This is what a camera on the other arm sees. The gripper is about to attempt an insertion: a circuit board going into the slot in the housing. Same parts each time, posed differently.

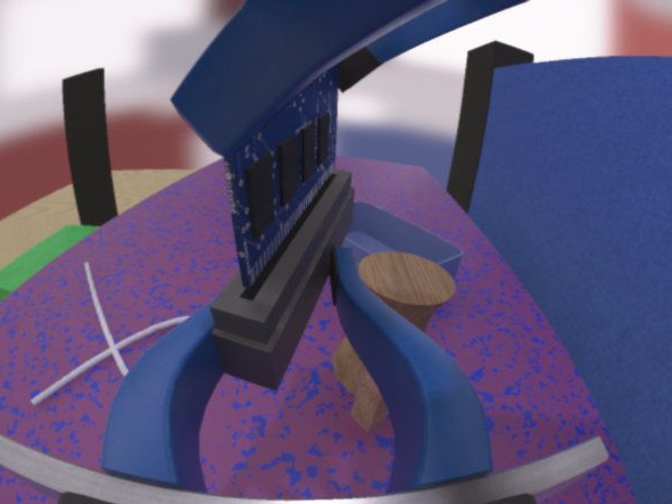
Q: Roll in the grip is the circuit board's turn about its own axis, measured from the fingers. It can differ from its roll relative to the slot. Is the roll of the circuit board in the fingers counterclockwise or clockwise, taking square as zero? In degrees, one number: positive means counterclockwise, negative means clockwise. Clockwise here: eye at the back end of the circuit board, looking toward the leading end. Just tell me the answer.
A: 0.0
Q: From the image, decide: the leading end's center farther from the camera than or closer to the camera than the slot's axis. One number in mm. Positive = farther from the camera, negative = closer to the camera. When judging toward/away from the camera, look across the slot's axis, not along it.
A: 0.0

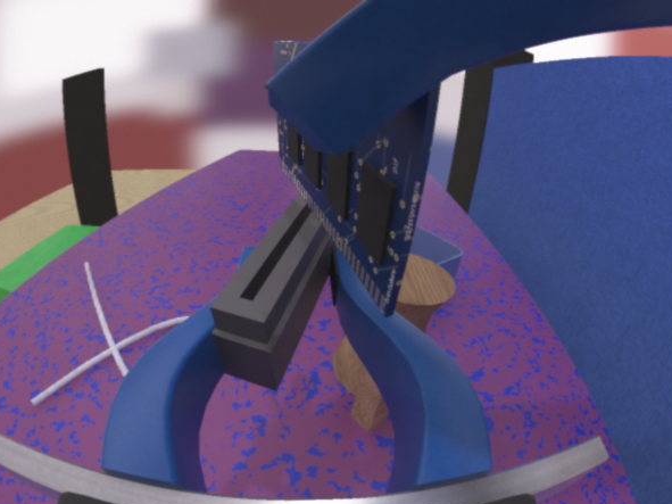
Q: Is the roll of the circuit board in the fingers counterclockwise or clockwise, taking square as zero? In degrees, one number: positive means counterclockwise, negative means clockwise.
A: 24.4
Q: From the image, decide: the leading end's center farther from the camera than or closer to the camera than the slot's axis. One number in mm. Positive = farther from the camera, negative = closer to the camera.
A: -9.7

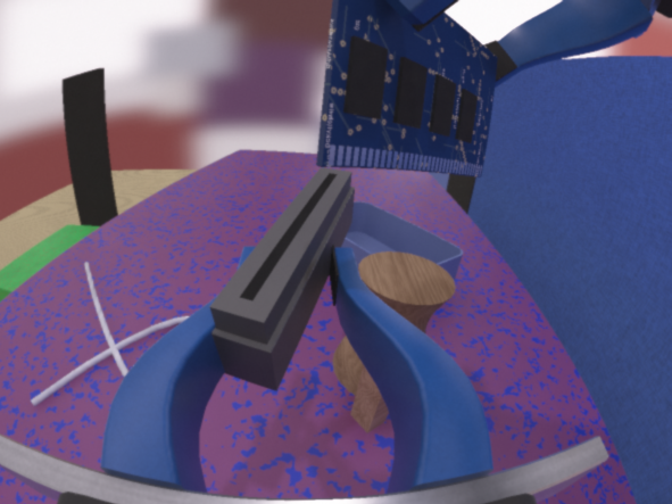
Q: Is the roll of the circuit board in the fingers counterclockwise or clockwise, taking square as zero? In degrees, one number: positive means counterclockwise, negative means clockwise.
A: -11.2
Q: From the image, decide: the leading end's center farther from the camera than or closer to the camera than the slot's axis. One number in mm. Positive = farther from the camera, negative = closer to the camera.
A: -2.4

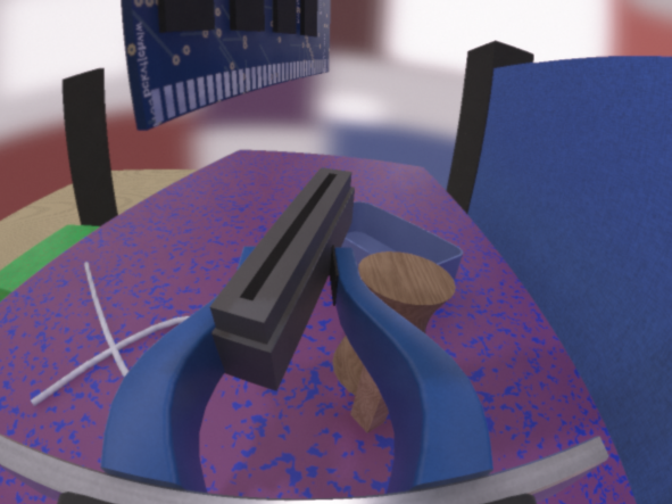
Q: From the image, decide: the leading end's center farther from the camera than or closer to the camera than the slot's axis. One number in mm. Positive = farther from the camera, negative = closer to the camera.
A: -17.1

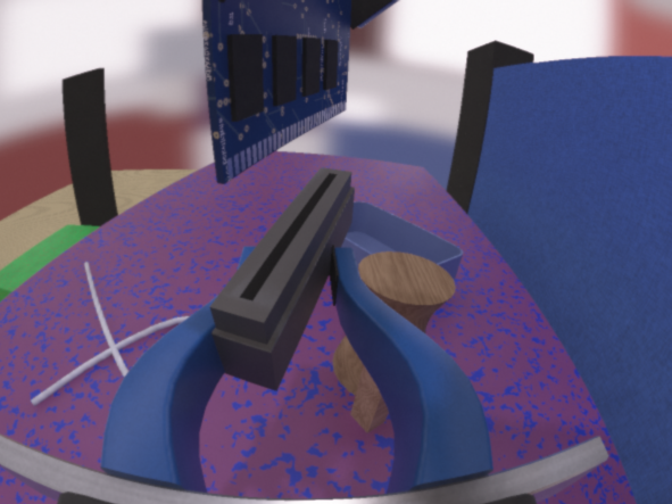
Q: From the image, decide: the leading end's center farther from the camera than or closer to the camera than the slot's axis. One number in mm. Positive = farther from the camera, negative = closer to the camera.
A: -0.1

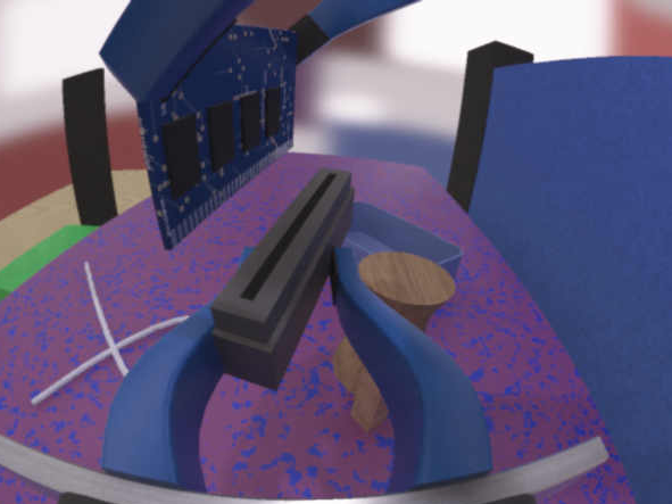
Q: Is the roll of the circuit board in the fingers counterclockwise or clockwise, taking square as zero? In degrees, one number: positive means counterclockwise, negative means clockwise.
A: -5.1
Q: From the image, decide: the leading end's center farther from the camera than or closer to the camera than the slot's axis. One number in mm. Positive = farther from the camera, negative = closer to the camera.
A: 2.7

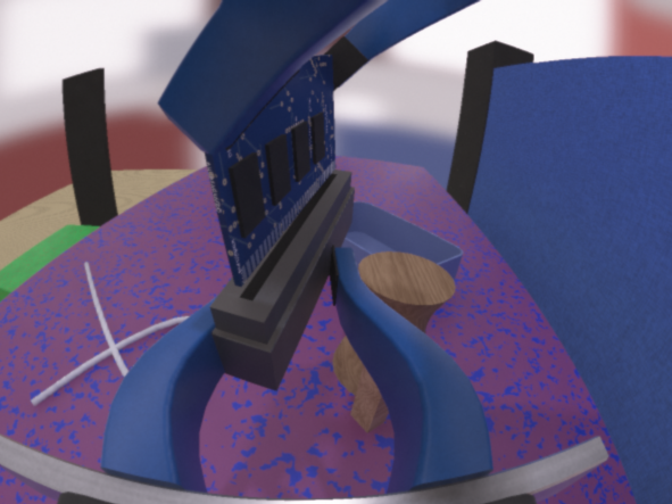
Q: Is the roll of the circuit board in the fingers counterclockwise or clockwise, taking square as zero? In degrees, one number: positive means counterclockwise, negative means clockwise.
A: -3.1
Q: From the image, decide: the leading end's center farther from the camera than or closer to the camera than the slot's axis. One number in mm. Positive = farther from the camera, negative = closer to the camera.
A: 0.1

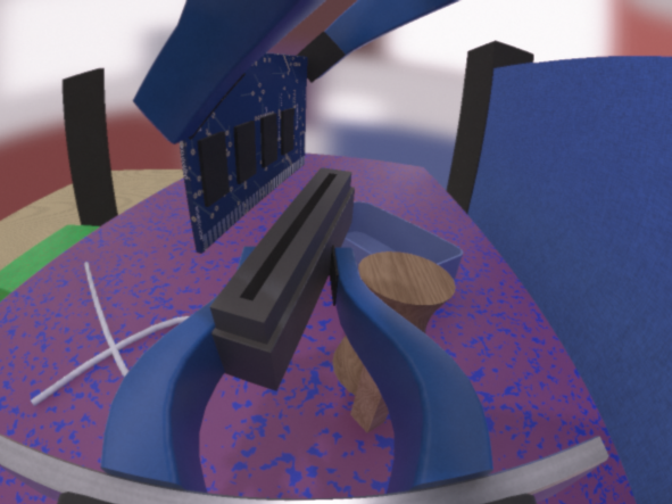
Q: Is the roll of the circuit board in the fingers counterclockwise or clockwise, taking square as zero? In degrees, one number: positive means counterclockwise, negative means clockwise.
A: 0.0
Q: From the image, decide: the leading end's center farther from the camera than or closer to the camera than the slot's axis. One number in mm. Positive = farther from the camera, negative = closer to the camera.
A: 8.0
